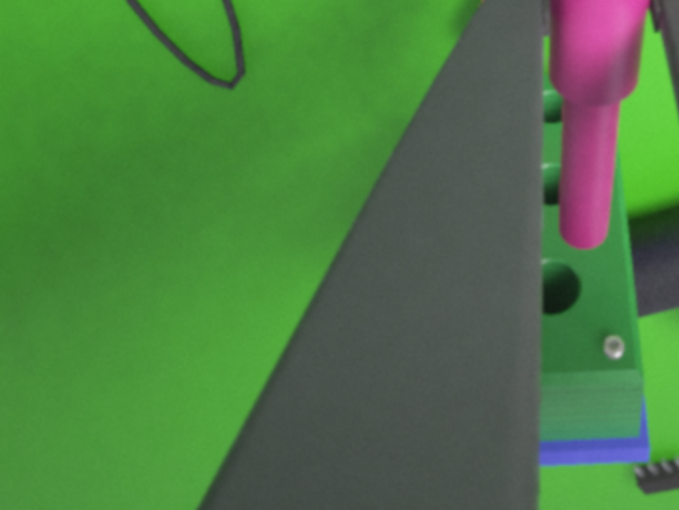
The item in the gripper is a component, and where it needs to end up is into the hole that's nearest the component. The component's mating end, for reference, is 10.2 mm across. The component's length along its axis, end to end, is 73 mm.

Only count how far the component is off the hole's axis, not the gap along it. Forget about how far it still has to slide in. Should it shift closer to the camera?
Yes

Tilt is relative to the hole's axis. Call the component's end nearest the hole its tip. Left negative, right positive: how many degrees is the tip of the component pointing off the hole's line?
-3.0°

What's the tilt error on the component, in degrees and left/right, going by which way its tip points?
3.0° left

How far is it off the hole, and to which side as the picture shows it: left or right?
6.9 mm to the right

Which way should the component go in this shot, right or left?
It should go left.

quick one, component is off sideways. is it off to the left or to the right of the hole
to the right
